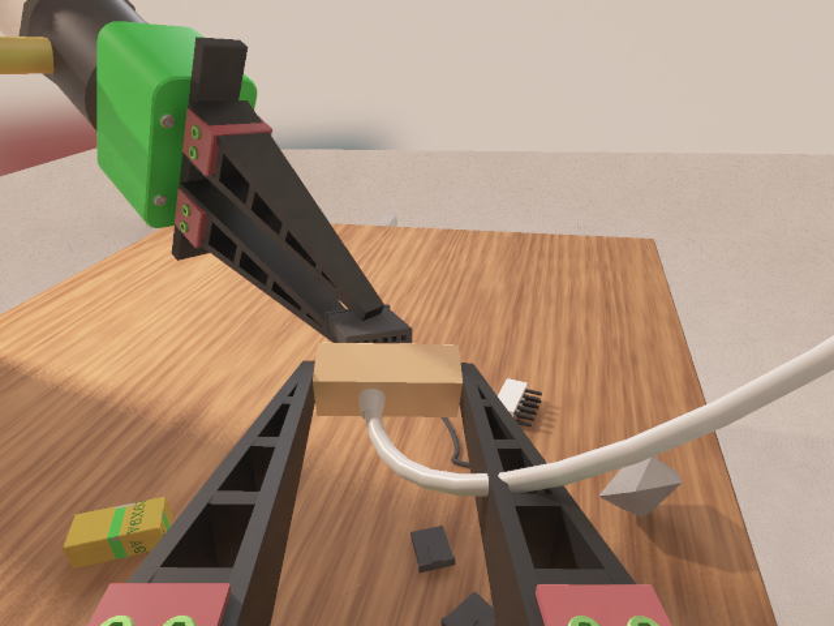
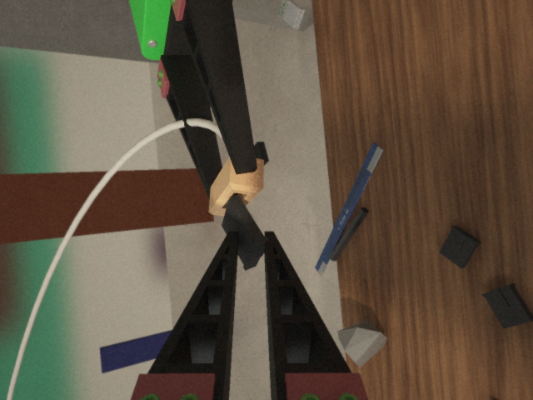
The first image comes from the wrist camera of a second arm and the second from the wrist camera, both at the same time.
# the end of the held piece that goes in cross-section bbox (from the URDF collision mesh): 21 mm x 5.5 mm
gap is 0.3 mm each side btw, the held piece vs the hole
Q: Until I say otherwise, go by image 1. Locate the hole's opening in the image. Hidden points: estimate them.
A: [373, 354]
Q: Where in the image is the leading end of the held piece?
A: [380, 341]
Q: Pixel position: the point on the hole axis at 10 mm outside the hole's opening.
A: [374, 330]
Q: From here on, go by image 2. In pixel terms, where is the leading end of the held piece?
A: [229, 211]
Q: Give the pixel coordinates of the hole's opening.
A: [233, 201]
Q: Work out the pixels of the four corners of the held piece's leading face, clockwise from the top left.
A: [228, 198], [239, 195], [230, 222], [221, 225]
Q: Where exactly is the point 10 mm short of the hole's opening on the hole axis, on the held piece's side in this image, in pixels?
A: [232, 222]
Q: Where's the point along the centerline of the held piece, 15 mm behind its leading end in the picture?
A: [244, 236]
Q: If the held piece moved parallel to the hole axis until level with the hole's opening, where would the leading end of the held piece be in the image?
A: [230, 202]
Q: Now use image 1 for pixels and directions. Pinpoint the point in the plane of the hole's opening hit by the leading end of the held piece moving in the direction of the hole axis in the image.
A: [380, 351]
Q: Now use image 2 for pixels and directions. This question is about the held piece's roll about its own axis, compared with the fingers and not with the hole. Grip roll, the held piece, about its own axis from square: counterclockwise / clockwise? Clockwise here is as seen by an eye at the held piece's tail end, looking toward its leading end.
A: Clockwise
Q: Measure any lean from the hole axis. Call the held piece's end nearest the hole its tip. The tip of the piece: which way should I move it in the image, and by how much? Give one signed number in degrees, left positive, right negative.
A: -29.2°
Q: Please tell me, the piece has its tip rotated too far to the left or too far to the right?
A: Too far to the left.
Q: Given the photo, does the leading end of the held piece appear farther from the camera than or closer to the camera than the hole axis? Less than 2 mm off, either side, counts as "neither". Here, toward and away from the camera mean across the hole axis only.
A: neither
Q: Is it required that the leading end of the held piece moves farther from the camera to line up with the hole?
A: No
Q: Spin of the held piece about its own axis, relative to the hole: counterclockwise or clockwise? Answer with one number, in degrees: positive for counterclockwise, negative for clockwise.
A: 1.8
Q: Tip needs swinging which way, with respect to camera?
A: Toward the camera.
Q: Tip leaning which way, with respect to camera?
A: Away from the camera.
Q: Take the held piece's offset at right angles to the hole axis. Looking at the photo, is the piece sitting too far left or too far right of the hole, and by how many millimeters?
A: Too far left, 1.6 mm
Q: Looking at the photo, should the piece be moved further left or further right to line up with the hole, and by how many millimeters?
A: Further right, 1.6 mm
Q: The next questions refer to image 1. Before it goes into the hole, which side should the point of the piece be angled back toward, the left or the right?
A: It should be angled back toward the left.
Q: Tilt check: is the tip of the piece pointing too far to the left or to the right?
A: right
